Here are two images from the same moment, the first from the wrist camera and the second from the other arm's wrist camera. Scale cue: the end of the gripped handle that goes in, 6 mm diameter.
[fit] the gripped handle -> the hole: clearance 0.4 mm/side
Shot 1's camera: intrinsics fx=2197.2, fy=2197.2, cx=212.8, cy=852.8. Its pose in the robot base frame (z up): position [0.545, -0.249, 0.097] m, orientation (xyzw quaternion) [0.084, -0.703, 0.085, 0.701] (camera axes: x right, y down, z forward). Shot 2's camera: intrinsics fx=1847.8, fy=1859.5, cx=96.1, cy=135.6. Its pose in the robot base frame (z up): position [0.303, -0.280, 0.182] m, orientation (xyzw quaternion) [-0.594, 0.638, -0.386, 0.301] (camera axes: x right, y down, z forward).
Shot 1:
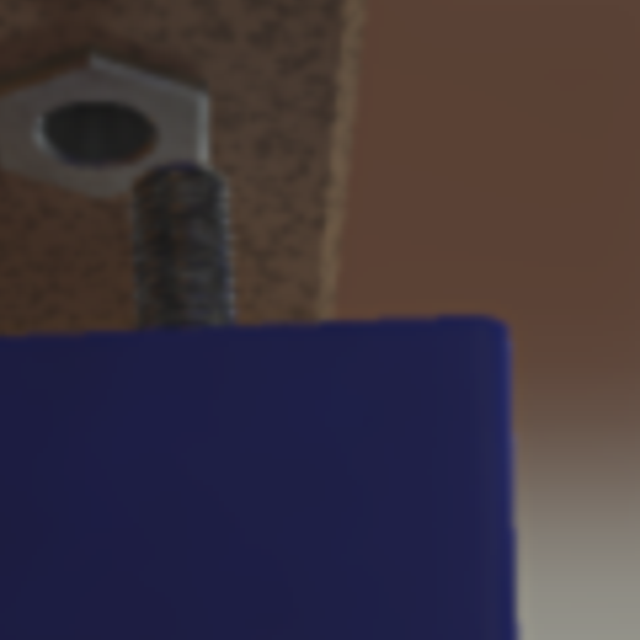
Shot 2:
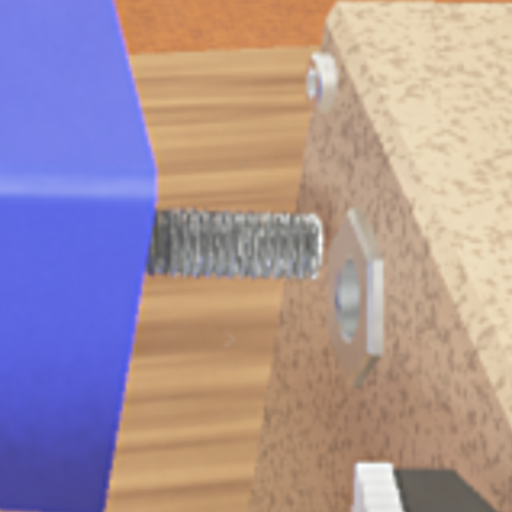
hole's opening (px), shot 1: (97, 135)
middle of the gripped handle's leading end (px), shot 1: (178, 184)
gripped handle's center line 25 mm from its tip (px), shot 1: (198, 578)
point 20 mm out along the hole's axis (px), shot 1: (93, 443)
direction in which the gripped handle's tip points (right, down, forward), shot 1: [-0.05, -0.97, 0.24]
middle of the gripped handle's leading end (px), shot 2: (313, 247)
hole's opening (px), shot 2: (346, 298)
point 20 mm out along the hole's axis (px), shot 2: (114, 300)
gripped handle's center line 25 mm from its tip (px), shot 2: (17, 236)
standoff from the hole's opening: 3.5 mm
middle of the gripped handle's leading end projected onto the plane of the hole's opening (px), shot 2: (354, 247)
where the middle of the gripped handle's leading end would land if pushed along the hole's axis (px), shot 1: (179, 131)
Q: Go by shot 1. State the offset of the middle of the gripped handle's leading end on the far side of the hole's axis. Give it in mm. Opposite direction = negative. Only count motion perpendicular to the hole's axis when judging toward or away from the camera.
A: -0.6
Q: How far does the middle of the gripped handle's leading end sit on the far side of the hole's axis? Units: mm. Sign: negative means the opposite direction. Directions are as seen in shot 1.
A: -0.6
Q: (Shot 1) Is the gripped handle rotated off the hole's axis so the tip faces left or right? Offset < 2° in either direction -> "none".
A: left
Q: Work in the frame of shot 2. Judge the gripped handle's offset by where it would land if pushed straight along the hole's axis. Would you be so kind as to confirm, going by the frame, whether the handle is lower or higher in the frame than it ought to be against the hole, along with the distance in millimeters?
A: Higher, 4.2 mm
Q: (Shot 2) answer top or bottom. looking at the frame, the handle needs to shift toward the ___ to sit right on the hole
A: bottom
